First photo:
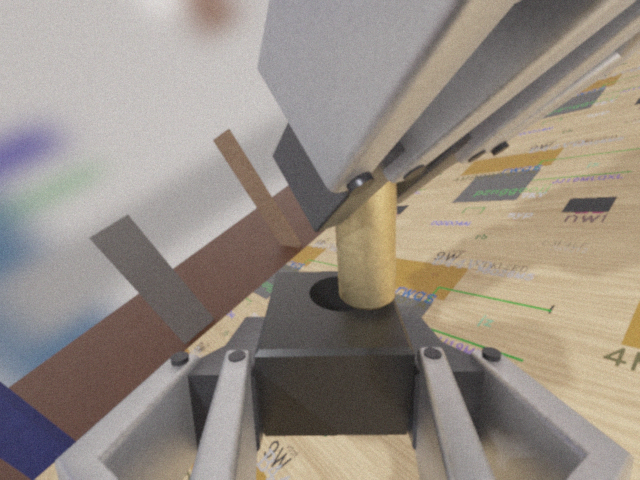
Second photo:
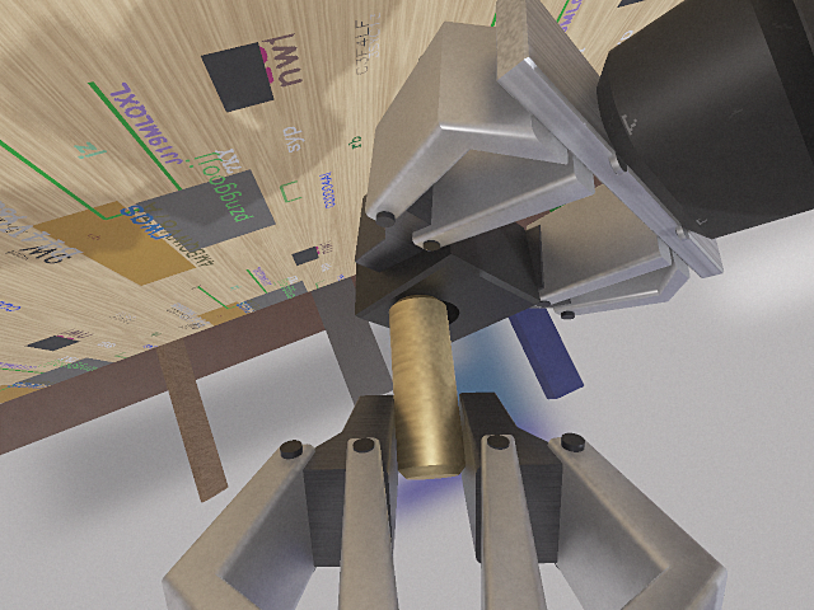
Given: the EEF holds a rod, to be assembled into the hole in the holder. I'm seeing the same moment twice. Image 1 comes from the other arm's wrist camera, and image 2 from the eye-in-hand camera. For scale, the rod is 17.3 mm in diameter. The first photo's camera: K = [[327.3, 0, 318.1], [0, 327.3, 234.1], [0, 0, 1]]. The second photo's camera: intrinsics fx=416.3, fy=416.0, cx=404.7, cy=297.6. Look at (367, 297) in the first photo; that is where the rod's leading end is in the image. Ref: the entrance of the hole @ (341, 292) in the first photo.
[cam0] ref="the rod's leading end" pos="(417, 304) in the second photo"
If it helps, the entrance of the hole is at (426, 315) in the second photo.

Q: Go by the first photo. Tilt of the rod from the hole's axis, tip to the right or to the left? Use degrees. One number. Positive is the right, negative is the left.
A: 3
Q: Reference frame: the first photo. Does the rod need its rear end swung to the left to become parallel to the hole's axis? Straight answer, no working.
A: No
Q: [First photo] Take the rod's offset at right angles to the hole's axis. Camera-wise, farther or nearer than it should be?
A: Nearer
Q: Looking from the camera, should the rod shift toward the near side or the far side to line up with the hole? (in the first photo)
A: Far side
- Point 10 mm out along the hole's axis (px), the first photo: (341, 264)
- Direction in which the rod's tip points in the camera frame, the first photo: [0.08, 0.92, 0.37]
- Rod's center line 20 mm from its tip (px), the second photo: (422, 368)
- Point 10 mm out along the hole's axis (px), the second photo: (428, 344)
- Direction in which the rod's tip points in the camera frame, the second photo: [-0.07, -0.89, 0.46]
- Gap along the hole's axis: 1 mm
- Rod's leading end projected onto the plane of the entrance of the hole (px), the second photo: (417, 303)
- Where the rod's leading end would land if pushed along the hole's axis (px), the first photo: (367, 298)
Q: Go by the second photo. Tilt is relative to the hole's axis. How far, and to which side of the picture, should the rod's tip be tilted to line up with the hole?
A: 2° to the right
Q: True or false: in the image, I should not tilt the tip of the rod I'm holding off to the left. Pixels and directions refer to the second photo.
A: True
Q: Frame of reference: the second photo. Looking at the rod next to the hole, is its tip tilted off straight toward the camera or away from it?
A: Its tip is tilted off toward the camera.
